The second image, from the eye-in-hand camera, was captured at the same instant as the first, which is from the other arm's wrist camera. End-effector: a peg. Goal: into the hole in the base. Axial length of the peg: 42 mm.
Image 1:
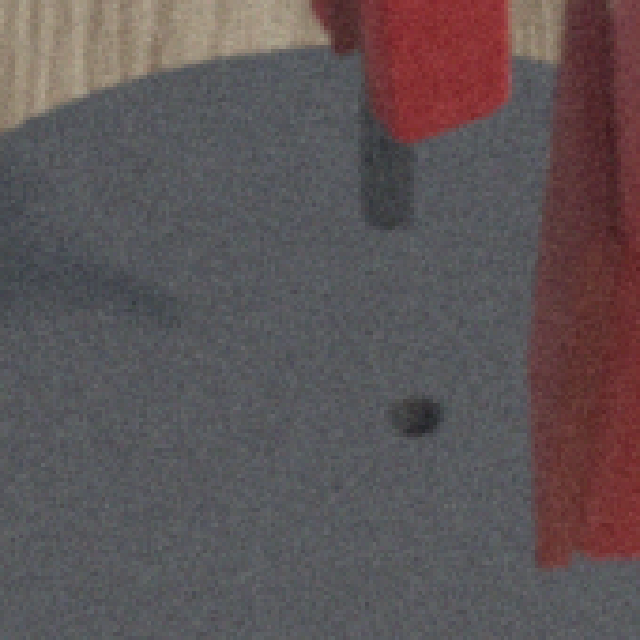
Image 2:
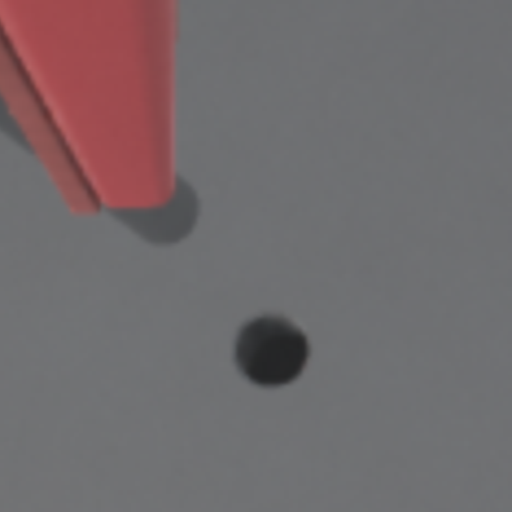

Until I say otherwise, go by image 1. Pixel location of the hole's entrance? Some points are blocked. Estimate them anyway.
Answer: (414, 414)
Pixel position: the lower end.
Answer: (387, 214)
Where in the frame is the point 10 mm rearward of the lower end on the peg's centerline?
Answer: (387, 140)
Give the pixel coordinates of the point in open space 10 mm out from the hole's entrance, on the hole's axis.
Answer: (413, 337)
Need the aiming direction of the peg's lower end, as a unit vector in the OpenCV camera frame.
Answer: [-0.01, 0.41, 0.91]
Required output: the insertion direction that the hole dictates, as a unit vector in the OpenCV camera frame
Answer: [0.01, 0.59, 0.81]
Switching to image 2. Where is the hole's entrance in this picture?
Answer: (271, 349)
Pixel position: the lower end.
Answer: (168, 213)
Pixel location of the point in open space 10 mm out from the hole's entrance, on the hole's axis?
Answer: (255, 324)
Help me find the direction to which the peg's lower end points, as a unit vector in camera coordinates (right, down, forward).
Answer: [0.19, 0.16, 0.97]
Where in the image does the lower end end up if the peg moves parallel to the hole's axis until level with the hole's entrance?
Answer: (229, 303)
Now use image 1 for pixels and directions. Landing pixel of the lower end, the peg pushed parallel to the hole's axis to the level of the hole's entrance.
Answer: (392, 446)
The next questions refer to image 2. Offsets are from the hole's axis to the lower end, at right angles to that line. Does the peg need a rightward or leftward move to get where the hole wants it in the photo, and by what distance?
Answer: Rightward, 3.4 mm
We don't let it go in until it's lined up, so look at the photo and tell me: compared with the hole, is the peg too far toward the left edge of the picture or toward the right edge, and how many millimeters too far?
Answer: Toward the left edge, 3.4 mm
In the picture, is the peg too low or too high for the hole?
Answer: It's too high in the picture.
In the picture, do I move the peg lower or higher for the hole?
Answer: Move it lower in the picture.
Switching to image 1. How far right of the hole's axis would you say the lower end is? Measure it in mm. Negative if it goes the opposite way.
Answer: -2.3
